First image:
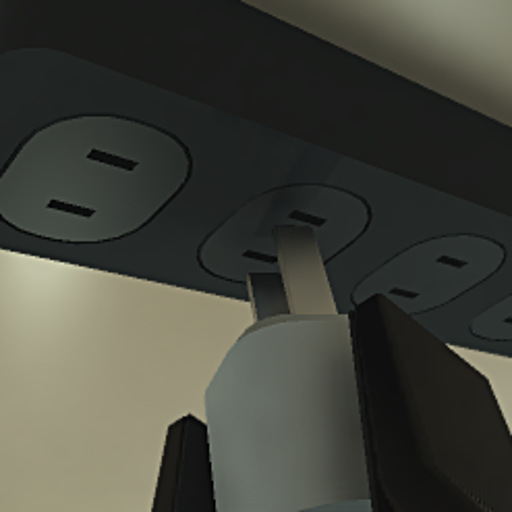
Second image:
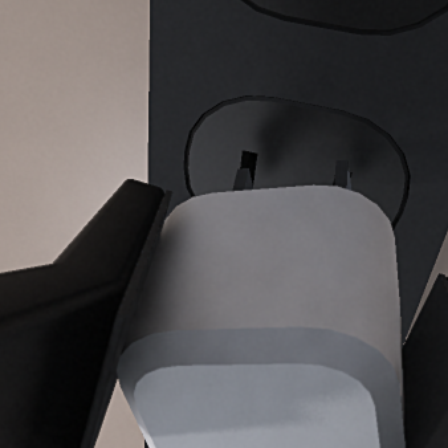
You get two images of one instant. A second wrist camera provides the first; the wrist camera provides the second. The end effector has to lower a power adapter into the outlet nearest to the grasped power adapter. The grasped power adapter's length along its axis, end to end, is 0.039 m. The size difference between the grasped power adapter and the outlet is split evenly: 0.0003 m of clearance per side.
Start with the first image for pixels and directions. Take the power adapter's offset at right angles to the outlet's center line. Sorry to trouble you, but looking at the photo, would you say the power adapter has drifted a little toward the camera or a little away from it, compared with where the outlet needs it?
toward

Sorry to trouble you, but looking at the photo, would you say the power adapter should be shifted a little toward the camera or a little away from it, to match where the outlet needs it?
away

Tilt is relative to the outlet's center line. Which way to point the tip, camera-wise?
Toward the camera.

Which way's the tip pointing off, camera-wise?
Away from the camera.

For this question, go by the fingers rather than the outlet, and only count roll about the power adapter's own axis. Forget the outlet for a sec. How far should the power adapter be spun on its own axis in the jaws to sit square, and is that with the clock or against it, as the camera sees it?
26.9 degrees with the clock

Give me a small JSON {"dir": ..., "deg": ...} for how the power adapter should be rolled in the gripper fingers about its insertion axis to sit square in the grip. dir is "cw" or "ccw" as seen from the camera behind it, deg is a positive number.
{"dir": "cw", "deg": 26.9}

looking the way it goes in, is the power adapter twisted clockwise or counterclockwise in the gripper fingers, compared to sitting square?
counterclockwise

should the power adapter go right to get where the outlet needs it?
yes

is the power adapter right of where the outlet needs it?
no

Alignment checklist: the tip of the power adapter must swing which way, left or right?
right

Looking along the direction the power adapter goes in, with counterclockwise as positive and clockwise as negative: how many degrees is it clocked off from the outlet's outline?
16.8°

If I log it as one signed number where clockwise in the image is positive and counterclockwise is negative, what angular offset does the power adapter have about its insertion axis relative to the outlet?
-16.8°

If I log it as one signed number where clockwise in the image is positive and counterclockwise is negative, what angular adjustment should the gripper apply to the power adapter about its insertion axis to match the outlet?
16.8°
